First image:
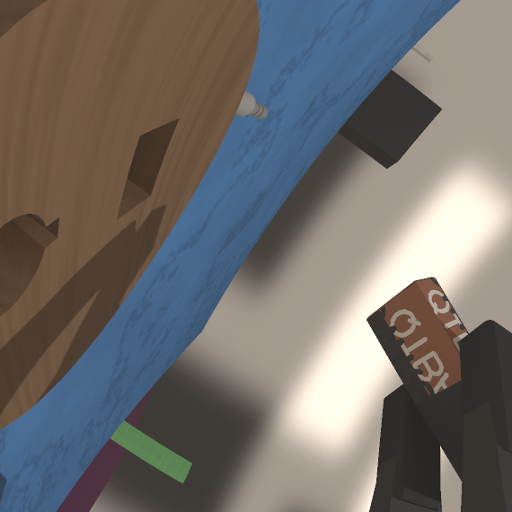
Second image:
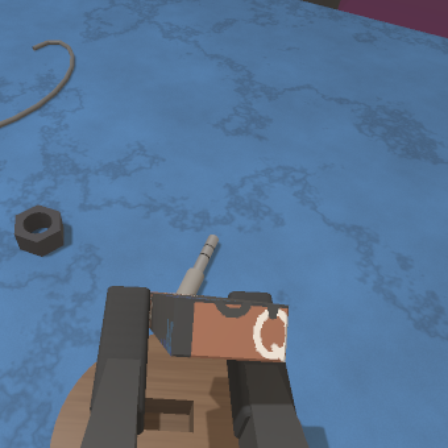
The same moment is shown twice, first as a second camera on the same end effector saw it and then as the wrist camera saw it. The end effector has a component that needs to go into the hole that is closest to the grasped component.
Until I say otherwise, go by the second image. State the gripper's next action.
Swing the component's tail end 9 degrees to the left and 33 degrees further from the camera, pivoting on its tip. Shift the component 2.8 mm to the right and 12.6 mm nearer to the camera. Then push it straight in.
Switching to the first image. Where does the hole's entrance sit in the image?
[145, 169]
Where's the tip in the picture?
[399, 297]
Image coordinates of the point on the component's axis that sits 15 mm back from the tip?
[431, 351]
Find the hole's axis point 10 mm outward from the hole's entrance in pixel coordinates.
[179, 193]
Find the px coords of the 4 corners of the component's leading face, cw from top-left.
[367, 317], [414, 280], [431, 276], [386, 311]
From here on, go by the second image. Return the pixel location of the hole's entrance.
[167, 414]
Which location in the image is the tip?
[173, 307]
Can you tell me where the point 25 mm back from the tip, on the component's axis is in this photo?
[188, 313]
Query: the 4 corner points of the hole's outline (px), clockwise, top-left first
[142, 397], [193, 400], [193, 432], [139, 429]
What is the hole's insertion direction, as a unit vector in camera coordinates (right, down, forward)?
[-0.03, 0.57, 0.82]
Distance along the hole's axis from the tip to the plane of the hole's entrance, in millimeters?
63.4 mm
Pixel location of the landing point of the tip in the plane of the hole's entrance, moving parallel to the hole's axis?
[164, 384]
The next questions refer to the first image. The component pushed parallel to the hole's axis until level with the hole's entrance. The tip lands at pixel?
[181, 144]
